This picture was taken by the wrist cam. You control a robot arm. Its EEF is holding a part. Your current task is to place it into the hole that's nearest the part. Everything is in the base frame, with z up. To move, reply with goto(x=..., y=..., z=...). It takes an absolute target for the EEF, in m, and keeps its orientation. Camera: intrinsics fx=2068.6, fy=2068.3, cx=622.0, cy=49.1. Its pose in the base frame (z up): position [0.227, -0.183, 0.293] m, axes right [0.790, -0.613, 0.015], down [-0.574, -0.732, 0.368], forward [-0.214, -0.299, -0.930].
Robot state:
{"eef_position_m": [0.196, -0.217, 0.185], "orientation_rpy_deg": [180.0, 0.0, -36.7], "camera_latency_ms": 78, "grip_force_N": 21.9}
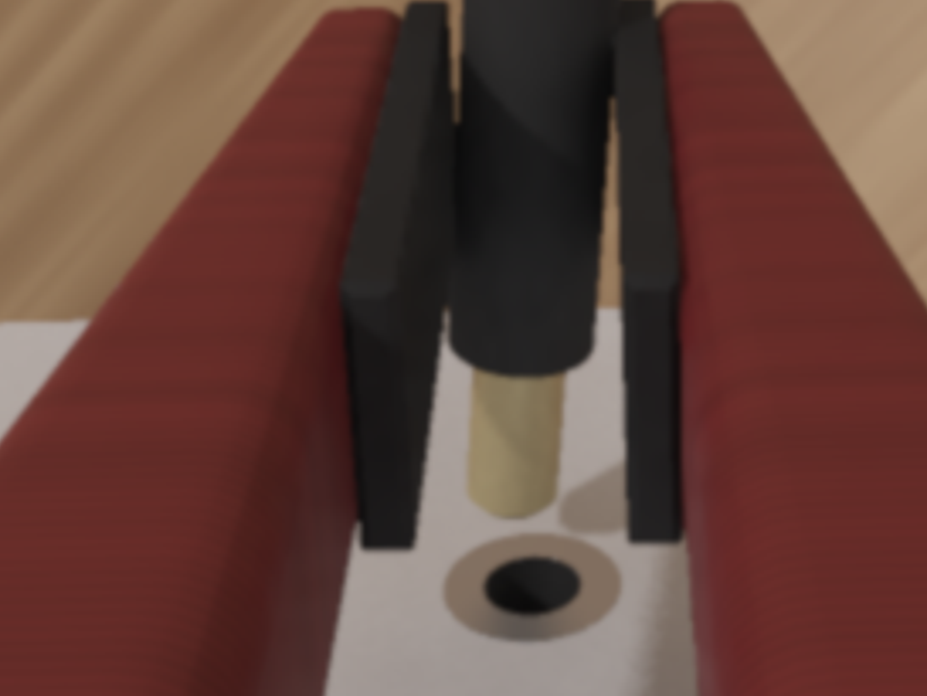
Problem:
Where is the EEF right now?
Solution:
[0.196, -0.217, 0.185]
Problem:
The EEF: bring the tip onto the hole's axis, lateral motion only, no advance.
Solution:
goto(x=0.197, y=-0.218, z=0.187)
